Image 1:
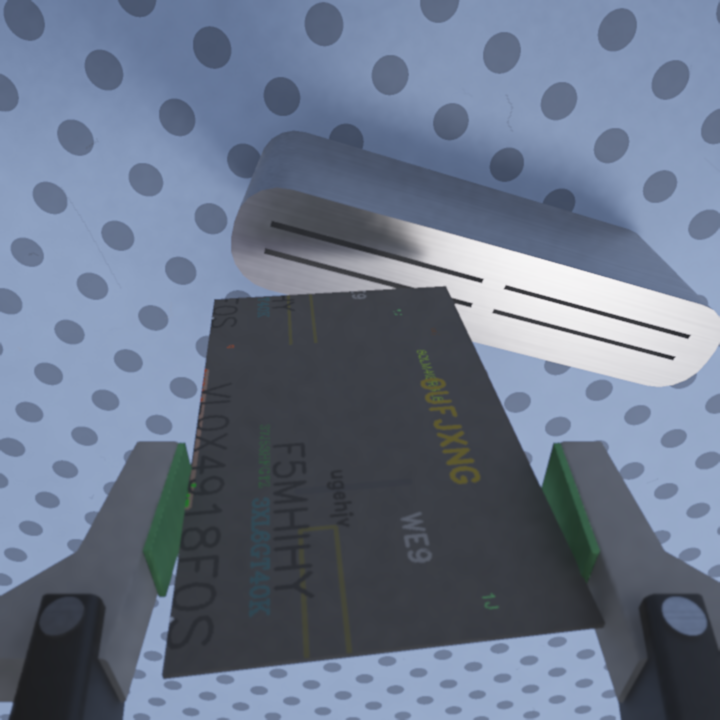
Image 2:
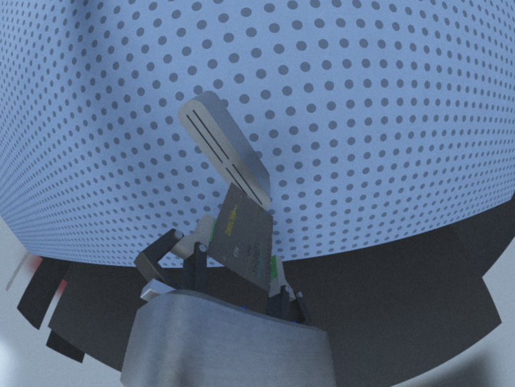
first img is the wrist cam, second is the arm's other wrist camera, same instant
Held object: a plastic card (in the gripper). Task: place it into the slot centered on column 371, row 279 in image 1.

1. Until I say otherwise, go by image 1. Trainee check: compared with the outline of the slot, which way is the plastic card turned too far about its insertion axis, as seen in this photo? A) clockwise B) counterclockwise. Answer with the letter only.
B
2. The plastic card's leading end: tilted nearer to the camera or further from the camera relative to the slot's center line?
Nearer
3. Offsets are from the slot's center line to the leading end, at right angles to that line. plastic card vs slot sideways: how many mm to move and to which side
9.5 mm, right
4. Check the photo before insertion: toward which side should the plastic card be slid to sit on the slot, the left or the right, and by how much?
The right, 9.5 mm
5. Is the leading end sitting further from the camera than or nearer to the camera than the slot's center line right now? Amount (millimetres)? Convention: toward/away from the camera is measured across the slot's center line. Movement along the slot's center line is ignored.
2.5 mm nearer
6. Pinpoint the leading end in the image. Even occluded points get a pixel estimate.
x=332, y=293
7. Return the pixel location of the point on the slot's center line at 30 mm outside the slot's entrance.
x=375, y=343
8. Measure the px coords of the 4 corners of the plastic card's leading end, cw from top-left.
x=220, y=298, x=440, y=285, x=439, y=288, x=220, y=301
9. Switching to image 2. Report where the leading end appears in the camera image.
x=253, y=200
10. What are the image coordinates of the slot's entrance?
x=248, y=185
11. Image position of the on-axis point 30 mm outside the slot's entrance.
x=245, y=205
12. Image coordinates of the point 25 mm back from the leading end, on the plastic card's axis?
x=250, y=216
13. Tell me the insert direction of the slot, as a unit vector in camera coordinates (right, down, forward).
[0.03, -0.60, 0.80]
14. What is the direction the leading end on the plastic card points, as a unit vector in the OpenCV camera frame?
[0.08, -0.52, 0.85]
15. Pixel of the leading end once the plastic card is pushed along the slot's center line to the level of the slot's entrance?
x=253, y=192
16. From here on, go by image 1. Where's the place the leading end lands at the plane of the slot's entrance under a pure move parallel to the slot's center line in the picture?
x=333, y=270
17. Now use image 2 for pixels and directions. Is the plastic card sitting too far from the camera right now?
Yes
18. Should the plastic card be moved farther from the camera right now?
No
